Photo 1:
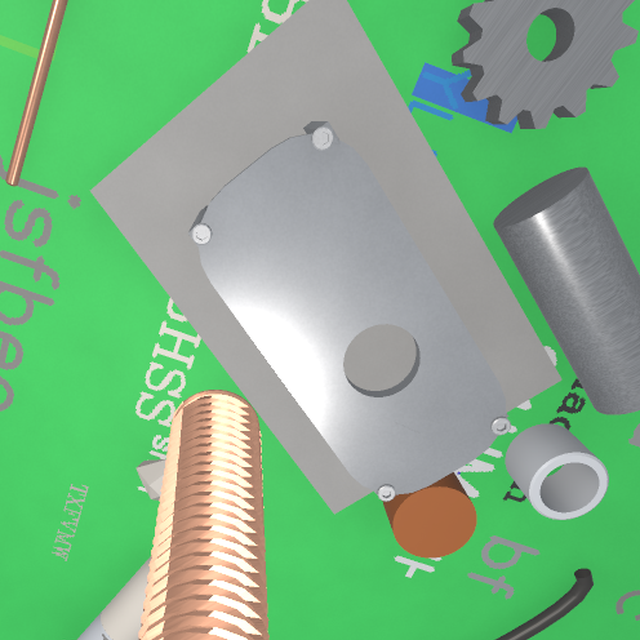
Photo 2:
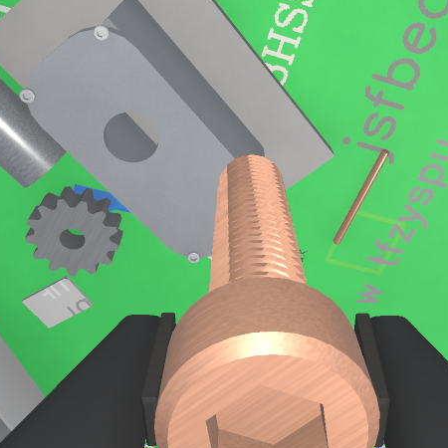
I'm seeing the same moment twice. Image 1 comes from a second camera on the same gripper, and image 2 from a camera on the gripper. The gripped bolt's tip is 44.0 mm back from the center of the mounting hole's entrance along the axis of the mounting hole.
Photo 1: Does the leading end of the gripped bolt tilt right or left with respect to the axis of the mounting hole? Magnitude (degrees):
Right, 1.4 deg

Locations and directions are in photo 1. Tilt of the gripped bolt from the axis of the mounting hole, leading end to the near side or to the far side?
Near side

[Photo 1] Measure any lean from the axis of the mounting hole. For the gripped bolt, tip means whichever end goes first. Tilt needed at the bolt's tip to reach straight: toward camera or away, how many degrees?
Away, 8.1°

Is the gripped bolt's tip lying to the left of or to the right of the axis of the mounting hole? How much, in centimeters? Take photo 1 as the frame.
Left, 4.2 cm

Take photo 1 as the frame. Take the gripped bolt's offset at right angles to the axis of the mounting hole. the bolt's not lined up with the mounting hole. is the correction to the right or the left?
to the right
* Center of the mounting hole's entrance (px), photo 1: (381, 361)
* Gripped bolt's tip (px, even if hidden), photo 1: (216, 427)
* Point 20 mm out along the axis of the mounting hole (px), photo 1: (394, 385)
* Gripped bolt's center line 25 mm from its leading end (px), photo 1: (212, 491)
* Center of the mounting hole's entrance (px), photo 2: (131, 137)
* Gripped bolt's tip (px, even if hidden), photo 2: (251, 184)
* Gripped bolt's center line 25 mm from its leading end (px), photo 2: (253, 216)
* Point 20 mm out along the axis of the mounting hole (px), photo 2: (122, 161)
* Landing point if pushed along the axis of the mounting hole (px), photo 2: (246, 128)
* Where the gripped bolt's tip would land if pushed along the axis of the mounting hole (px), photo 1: (222, 367)

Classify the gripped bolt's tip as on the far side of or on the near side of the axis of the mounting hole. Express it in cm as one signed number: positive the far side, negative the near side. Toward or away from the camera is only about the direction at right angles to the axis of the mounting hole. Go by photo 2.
-1.1

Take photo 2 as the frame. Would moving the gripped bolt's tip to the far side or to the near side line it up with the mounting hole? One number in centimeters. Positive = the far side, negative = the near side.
1.1
